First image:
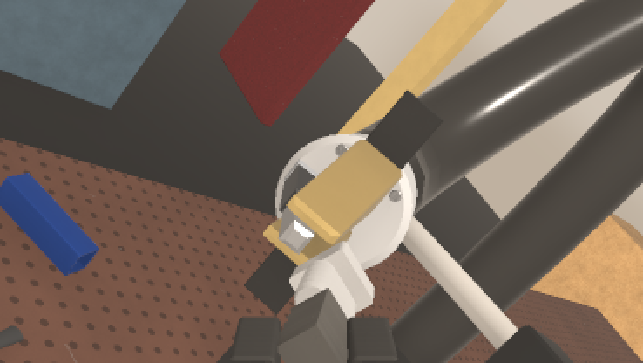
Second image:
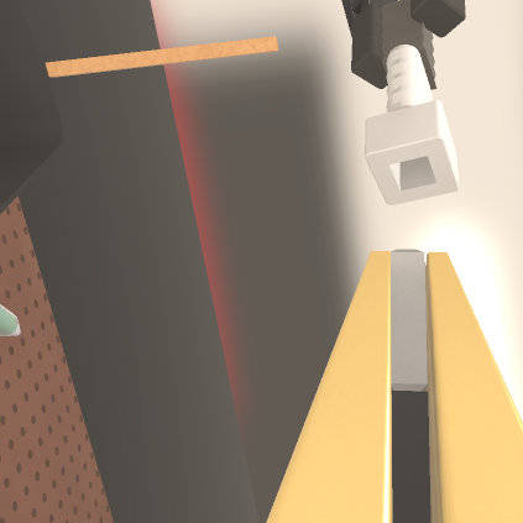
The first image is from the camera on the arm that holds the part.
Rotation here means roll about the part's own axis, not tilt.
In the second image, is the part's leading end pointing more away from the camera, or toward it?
toward
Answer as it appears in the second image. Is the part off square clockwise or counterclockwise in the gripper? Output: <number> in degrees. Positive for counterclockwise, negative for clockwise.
-32
